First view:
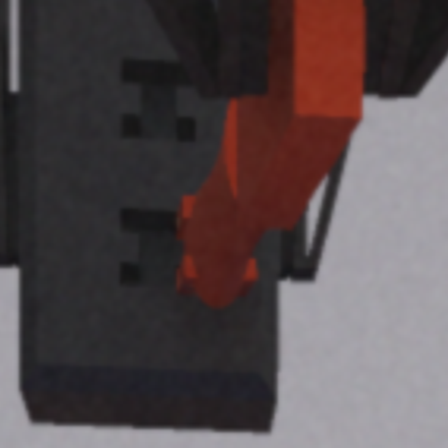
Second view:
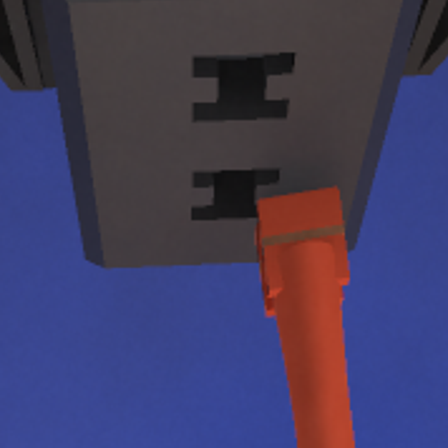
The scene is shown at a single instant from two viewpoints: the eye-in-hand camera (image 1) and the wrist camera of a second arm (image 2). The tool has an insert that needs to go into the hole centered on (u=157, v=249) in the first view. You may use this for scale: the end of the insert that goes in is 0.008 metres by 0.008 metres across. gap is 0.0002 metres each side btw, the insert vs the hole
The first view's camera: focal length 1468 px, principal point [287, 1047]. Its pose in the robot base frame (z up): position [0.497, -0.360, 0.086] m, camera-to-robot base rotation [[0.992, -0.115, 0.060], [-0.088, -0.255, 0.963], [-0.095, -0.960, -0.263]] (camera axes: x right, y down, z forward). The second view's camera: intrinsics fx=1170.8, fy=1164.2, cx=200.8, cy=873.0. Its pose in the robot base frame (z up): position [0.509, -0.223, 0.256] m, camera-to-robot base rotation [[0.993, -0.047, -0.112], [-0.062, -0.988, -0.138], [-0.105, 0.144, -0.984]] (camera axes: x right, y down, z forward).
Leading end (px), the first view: [210, 258]
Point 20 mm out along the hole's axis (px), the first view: [154, 167]
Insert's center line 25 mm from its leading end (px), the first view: [241, 192]
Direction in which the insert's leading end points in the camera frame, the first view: [-0.17, -0.25, 0.95]
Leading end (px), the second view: [294, 209]
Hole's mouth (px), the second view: [234, 195]
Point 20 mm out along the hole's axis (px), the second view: [244, 396]
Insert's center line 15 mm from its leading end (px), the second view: [315, 363]
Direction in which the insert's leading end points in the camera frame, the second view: [-0.15, -0.98, -0.14]
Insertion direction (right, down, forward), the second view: [-0.05, -1.00, -0.01]
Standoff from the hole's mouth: 1.0 mm
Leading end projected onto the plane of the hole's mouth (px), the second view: [294, 199]
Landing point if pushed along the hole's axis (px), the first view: [210, 261]

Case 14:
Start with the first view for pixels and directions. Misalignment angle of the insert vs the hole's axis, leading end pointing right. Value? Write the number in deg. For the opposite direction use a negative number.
-6

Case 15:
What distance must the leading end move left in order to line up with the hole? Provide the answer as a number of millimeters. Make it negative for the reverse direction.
+6.1

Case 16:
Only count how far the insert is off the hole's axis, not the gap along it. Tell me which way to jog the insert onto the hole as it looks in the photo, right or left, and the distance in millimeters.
Left, 6.1 millimeters

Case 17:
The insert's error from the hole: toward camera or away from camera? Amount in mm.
Toward camera, 1.1 mm.

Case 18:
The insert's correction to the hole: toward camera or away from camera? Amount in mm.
Away from camera, 1.1 mm.

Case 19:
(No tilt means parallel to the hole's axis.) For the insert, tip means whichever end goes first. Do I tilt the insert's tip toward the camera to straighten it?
Yes.

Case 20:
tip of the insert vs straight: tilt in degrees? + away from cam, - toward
+7°

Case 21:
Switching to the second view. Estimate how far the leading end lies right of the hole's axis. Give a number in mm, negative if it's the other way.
+6.0

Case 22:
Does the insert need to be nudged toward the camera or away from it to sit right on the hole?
Toward it

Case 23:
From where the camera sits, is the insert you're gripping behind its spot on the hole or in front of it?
Behind
